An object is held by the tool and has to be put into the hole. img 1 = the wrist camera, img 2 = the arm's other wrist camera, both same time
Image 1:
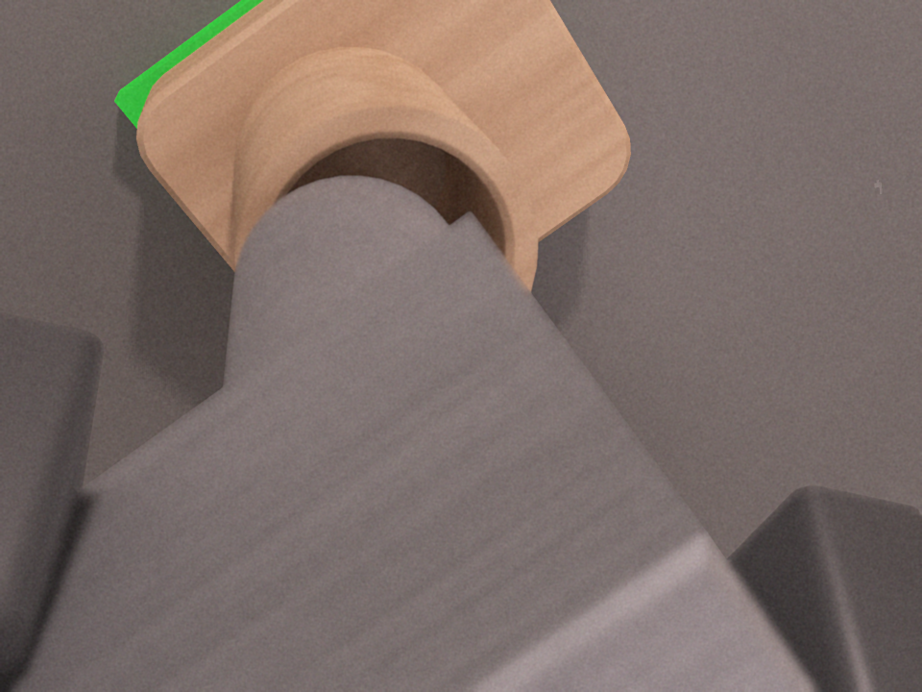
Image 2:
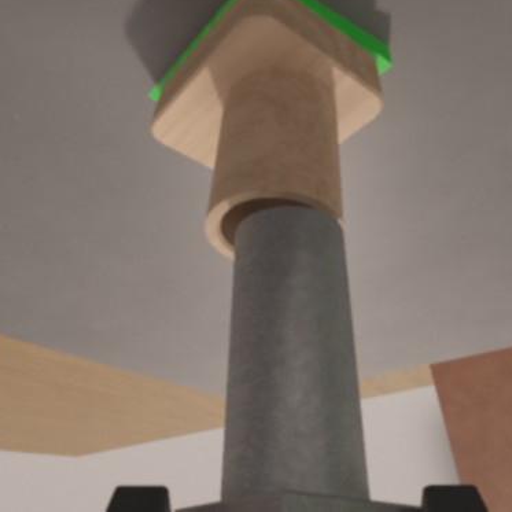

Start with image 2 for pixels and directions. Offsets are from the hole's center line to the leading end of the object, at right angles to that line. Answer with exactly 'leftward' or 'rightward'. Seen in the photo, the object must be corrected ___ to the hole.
leftward
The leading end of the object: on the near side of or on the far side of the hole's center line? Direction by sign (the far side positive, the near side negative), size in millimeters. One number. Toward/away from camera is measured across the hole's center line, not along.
-4
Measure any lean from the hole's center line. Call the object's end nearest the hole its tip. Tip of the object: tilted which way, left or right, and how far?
2° to the left
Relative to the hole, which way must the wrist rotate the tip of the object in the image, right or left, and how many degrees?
Right, 2 degrees
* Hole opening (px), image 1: (390, 258)
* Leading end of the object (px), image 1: (352, 291)
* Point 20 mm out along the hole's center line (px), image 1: (417, 327)
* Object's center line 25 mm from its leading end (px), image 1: (372, 377)
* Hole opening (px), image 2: (274, 233)
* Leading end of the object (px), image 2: (289, 236)
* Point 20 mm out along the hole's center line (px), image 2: (270, 313)
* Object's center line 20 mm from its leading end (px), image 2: (291, 322)
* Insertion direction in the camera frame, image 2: [0.04, -0.72, 0.69]
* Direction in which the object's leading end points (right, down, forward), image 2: [0.00, -0.75, 0.66]
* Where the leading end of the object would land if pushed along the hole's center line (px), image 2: (289, 225)
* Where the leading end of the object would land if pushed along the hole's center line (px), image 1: (349, 281)
